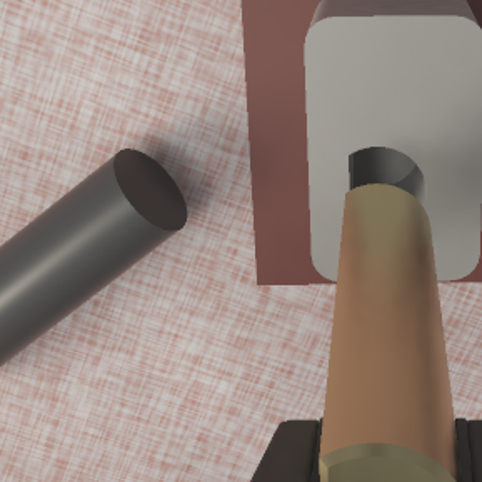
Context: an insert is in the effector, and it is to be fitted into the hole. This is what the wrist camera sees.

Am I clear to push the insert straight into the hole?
Yes. It's lined up and straight, so slide it straight in.
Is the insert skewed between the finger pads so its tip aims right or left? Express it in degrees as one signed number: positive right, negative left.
-1
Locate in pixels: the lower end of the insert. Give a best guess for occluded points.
[377, 231]
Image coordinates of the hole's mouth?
[377, 192]
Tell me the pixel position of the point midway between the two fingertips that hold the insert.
[393, 433]
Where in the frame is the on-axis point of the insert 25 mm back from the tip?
[376, 286]
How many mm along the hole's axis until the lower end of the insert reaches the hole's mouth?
22.2 mm
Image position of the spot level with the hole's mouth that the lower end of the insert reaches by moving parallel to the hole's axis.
[377, 192]
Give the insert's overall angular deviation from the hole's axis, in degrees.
0
